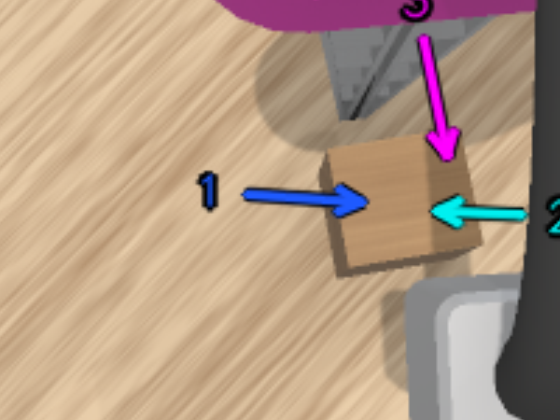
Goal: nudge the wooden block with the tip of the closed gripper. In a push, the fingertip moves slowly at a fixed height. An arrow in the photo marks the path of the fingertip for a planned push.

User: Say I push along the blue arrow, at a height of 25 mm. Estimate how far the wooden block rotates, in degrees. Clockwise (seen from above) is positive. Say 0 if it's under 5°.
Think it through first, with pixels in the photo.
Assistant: The push goes from (247, 194) to (361, 202).
In the photo, it goes mostly right.
The center of mass is at (394, 207). Projected to the push's height, it's at (398, 203).
The push's line passes through the center of mass.
Pushing right, through the center of mass, slides it with almost no turn.
Answer: 0
